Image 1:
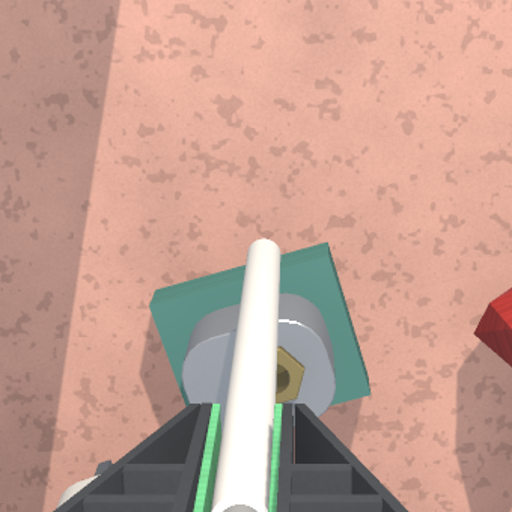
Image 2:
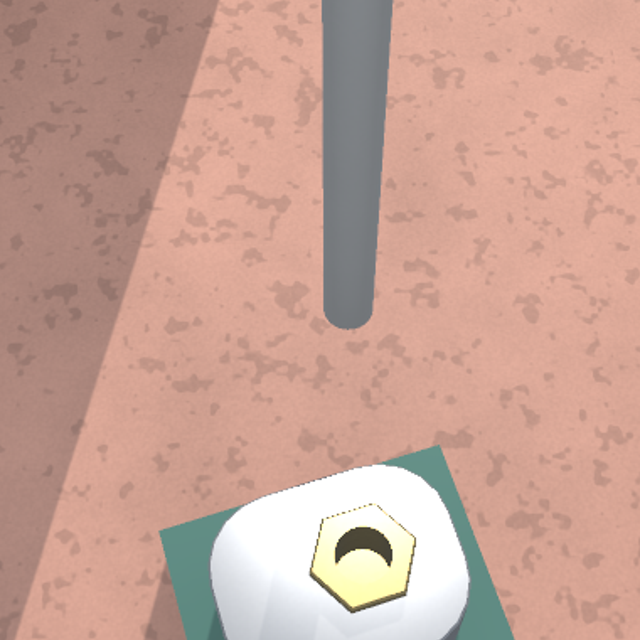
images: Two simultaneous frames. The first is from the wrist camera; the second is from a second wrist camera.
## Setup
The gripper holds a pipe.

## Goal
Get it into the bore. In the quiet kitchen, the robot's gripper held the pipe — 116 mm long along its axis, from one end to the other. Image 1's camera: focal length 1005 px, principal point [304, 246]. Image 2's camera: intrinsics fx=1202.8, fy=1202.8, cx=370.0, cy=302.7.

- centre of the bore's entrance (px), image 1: [272, 378]
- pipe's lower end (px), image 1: [263, 254]
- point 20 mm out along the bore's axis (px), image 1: [270, 415]
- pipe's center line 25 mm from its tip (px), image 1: [260, 289]
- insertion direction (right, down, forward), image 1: [0.00, -0.32, 0.95]
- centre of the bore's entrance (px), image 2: [363, 554]
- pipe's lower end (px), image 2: [348, 308]
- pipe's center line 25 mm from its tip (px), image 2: [350, 220]
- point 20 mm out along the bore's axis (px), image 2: [365, 512]
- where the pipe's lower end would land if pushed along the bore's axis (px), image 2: [348, 336]
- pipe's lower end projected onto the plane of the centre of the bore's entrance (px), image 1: [265, 241]
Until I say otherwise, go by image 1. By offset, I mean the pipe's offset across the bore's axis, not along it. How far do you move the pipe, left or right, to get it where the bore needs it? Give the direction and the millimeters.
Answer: 4.8 mm right
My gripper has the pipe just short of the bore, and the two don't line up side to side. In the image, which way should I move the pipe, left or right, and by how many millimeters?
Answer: Right, 4.8 mm
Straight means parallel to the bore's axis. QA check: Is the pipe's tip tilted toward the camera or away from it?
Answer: The tip is tilted 2° away from the camera.
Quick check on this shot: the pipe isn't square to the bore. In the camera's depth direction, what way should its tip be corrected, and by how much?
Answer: Toward the camera, 2°
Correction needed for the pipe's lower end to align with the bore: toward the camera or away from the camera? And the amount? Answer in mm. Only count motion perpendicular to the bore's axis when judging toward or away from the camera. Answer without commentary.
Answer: away, 37.5 mm
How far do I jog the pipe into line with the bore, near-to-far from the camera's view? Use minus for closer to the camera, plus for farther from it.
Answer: +37.5 mm
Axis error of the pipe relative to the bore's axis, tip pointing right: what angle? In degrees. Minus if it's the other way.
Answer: -1
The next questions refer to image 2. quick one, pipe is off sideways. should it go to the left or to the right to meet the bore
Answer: to the right
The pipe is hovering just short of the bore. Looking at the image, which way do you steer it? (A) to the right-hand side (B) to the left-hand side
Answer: A
